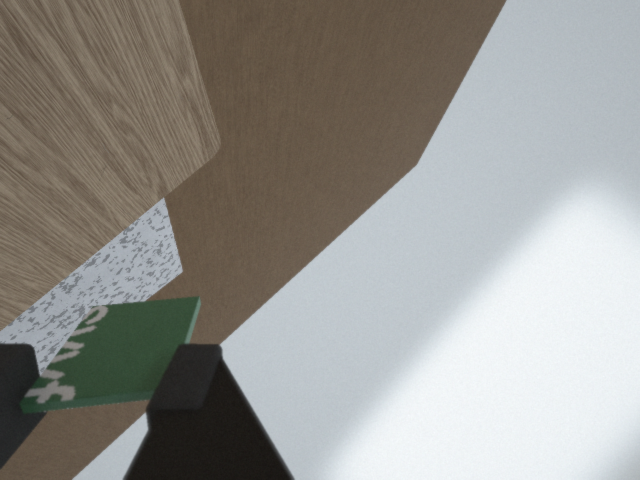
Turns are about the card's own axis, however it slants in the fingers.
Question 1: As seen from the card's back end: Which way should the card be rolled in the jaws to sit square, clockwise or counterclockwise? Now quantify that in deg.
clockwise, 4.0°

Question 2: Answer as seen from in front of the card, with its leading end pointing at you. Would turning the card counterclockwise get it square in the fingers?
yes
